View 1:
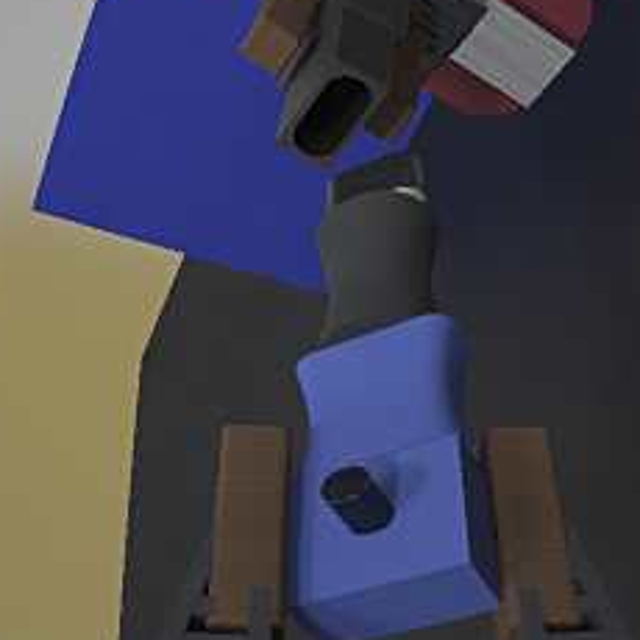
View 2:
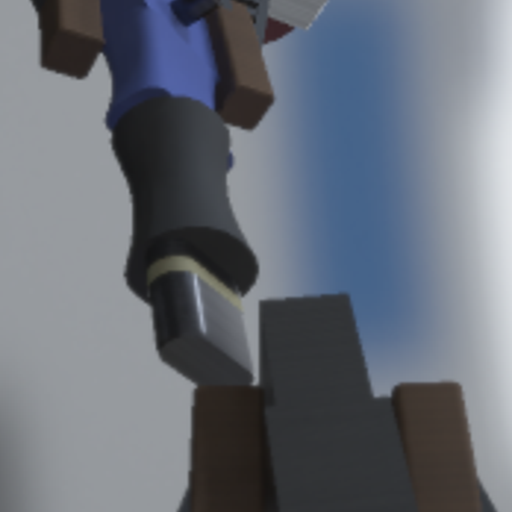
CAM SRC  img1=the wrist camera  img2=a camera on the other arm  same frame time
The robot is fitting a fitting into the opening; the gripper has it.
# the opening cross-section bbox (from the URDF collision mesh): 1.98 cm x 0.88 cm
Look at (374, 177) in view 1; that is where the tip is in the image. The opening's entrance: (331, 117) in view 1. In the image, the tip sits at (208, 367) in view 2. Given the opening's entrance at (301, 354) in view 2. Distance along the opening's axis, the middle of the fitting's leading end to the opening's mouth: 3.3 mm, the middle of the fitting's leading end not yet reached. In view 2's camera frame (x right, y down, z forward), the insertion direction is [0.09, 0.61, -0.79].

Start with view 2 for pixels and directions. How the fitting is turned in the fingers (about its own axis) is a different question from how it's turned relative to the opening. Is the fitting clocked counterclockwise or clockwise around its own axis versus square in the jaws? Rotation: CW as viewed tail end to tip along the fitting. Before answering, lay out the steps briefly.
Across its tip, its midline runs from (186, 378) to (229, 356)
Square in the fingers, that would run from (195, 381) to (220, 352)
So it's rolled about 27° counterclockwise
So: Counterclockwise
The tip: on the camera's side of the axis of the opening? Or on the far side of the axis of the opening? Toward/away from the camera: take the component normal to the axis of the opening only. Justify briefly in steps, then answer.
View 2: tip at (208, 367), opening at (301, 354)
View 1: tip at (374, 177), opening at (331, 117)
Let g be the gap along the axis, d the offset away from view 2's camera, and s the offset to the right in view 2
s ≈ -13.0 mm
In view 2 it looks 0.5 mm out along the axis: 0.76 g - 0.65 d - 0.04 s = 0.5
In view 1 it looks 9.5 mm out along the axis: 0.59 g + 0.72 d - 0.37 s = 9.5
Solving: g = 3.3 mm, d = 3.8 mm
So: Far side
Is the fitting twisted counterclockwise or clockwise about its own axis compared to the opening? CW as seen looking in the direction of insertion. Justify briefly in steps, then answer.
Across its tip, its midline runs from (186, 378) to (229, 356)
Matched to the opening, that would run from (181, 370) to (234, 364)
So it's rolled about 34° clockwise
So: Clockwise
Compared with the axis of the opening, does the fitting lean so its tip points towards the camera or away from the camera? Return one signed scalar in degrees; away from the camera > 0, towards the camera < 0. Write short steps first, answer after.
Tip at (208, 367)
50 mm back along its center line: (169, 128)
If it were straight, that would be at (186, 150)
The difference has a component of 25.7 px towards the camera
At about 4.58 px/mm, that's 25.7 / 4.58 = 5.6 mm
Its tail end leans asin(5.6 / 50) = 6° that way, so its tip points away from the camera
So: 6
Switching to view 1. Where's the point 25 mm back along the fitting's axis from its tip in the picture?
(378, 267)
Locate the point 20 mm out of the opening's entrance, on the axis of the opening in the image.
(318, 188)
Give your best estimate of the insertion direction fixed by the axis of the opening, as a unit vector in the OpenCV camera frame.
[0.13, -0.67, 0.73]
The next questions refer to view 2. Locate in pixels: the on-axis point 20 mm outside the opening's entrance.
(282, 253)
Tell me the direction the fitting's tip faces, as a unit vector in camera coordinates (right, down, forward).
[0.14, 0.68, -0.72]
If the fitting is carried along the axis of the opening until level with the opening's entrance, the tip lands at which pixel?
(209, 385)
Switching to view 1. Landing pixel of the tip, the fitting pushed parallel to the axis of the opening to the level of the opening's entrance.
(375, 166)
